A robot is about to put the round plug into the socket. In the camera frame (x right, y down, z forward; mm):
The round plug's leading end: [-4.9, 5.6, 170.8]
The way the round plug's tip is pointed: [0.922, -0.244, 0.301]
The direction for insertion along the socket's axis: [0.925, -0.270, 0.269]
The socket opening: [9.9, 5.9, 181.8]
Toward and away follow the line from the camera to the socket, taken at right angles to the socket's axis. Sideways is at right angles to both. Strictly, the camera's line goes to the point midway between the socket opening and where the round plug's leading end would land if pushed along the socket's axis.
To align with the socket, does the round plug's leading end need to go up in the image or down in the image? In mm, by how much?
down, 4 mm
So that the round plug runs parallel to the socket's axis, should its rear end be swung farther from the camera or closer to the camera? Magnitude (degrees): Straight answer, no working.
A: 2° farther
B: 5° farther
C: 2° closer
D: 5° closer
A
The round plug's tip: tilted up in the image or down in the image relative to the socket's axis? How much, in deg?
down, 1°
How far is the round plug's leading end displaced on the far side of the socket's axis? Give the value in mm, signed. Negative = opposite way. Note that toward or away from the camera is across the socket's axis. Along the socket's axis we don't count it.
-7
